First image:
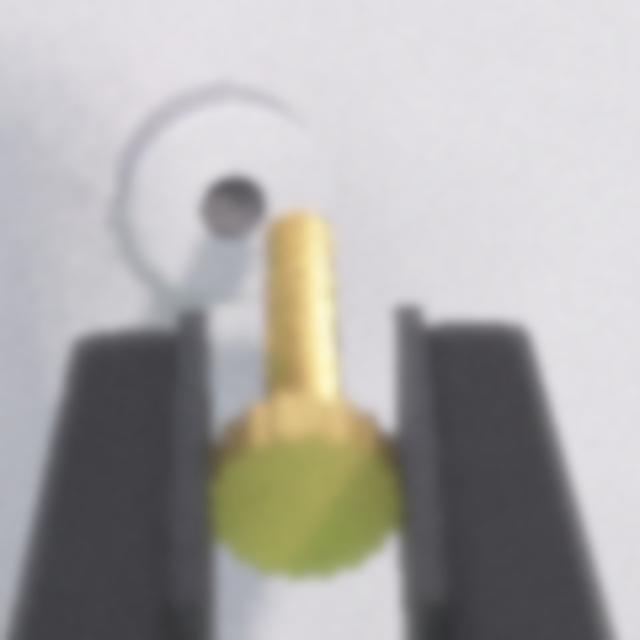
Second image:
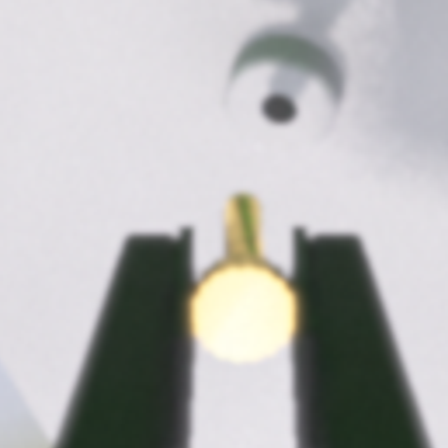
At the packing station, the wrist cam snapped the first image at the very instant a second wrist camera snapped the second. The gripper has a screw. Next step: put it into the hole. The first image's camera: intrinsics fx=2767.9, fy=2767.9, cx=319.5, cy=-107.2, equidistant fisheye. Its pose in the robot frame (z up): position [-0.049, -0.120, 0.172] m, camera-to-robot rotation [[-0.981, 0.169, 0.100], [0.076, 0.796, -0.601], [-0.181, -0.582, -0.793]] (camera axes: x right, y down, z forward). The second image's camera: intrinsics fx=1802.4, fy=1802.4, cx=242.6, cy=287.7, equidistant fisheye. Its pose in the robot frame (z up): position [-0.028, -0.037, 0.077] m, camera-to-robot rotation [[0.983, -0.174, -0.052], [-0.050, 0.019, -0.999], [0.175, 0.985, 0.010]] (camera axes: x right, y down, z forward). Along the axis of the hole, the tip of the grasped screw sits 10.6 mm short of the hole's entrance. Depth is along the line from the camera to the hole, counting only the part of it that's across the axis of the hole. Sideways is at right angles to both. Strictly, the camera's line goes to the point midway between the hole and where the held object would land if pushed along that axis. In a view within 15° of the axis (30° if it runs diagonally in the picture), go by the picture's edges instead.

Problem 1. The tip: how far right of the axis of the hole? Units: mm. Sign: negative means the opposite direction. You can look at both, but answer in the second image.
-0.5
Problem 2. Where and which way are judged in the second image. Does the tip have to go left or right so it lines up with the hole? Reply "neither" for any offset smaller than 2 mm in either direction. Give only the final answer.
neither
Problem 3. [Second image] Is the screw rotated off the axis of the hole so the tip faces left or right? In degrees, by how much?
left, 7°
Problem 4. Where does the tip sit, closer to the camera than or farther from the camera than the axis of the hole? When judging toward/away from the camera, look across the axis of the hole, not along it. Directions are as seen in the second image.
farther
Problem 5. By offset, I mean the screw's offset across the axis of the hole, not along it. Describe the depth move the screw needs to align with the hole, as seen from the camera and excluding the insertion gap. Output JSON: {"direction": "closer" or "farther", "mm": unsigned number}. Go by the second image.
{"direction": "closer", "mm": 2.2}
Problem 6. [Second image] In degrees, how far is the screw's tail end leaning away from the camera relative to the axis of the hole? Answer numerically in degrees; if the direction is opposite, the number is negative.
-17
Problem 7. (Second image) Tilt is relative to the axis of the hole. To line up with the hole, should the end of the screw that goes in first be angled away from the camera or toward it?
toward
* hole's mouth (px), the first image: x=233, y=207
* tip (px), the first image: x=298, y=236
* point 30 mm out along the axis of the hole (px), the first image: x=381, y=464
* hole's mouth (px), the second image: x=279, y=109
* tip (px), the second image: x=243, y=207
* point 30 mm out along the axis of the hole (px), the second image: x=204, y=361
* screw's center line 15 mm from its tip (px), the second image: x=243, y=295
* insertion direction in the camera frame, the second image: [0.19, -0.66, 0.73]
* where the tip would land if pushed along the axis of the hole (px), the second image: x=267, y=128
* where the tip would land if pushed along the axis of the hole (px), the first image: x=252, y=163
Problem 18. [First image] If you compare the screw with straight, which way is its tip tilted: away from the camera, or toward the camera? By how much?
Toward the camera, 9 degrees
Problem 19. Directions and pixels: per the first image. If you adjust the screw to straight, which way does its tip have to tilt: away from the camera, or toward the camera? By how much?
Away from the camera, 9 degrees
